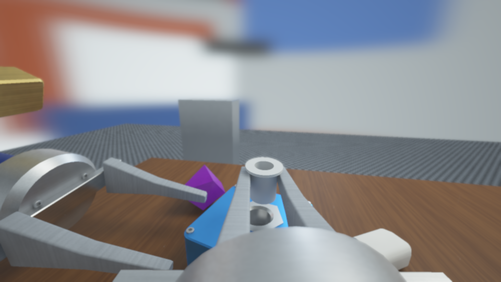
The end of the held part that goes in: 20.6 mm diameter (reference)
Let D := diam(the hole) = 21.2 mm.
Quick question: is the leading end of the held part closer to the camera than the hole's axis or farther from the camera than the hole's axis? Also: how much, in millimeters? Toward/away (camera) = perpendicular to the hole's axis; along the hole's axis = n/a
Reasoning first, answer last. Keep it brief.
Leading end at (262, 195), hole at (258, 214)
Gap along the axis ≈ 16.8 mm
Pushed straight in, it lands at (262, 214)
Its miss has a component of 1.1 px farther from the camera
Scale that way ≈ 0.8 px/mm
Offset = 1.1 / 0.8 = 1.4 mm
Answer: farther, 1.4 mm
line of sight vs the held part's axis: 53°
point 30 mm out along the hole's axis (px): (258, 181)
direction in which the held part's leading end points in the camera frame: [-0.01, 0.94, 0.35]
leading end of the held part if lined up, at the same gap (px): (258, 196)
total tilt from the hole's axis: 5°
